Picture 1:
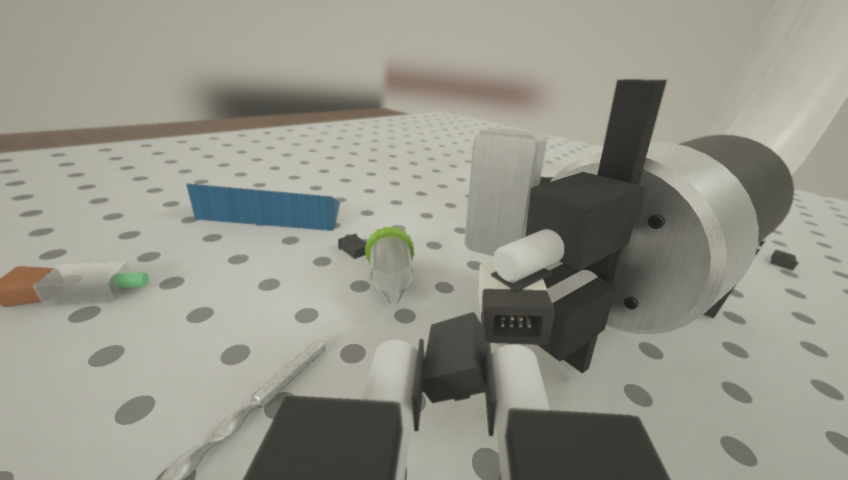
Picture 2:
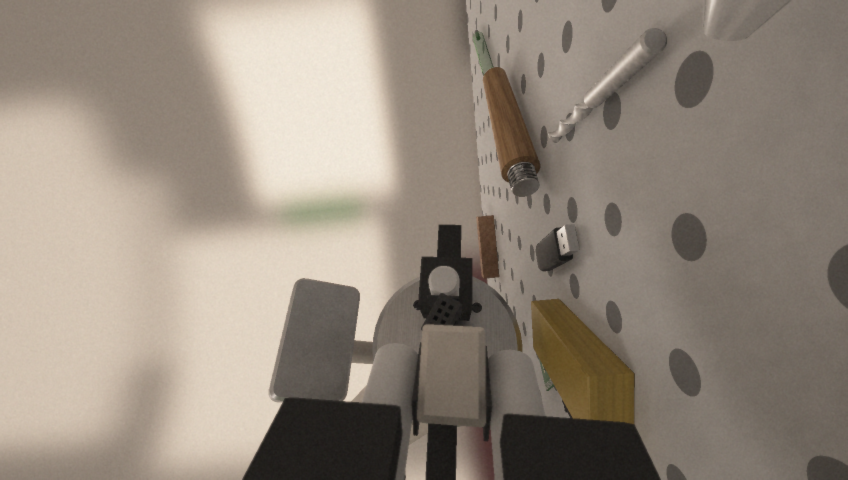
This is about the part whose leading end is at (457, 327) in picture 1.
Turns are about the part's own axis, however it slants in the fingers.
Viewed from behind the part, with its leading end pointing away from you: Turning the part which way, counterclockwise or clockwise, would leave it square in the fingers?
Clockwise
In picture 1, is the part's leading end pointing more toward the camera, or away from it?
Away
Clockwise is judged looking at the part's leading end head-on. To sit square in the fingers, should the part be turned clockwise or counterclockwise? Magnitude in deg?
27 degrees counterclockwise
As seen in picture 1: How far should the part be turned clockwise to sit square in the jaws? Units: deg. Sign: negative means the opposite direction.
27
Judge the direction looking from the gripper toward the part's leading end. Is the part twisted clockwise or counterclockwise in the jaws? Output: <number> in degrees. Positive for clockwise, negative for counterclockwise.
-27
